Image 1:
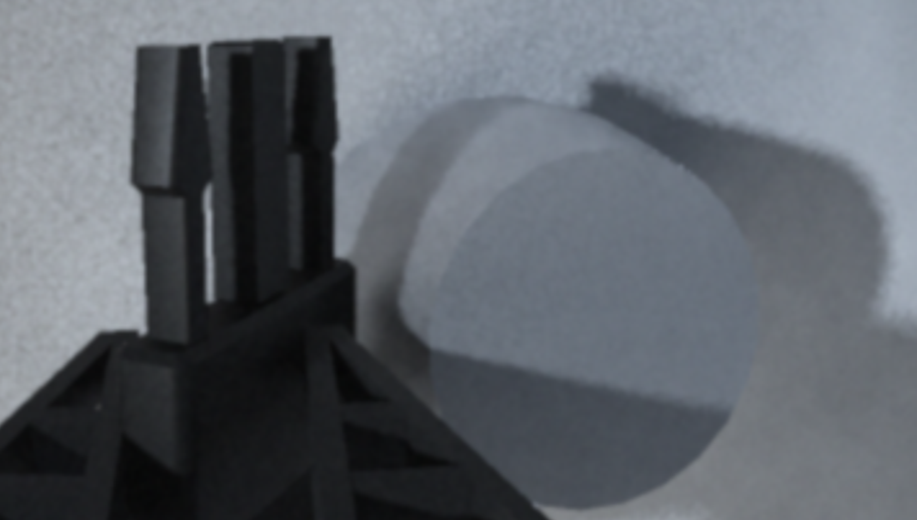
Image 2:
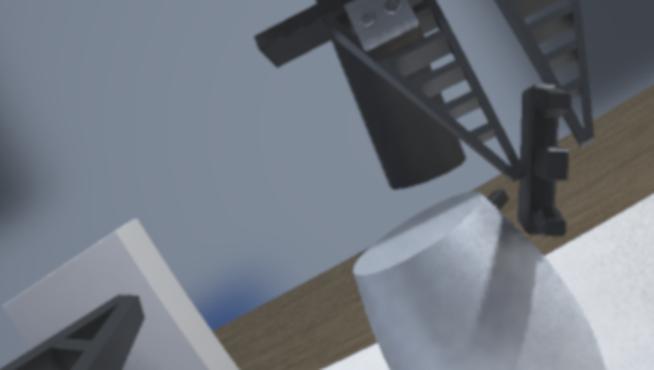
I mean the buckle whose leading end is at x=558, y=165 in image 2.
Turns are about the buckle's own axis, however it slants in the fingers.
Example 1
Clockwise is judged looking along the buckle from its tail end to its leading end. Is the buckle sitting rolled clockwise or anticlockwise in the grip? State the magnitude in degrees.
28 degrees anticlockwise
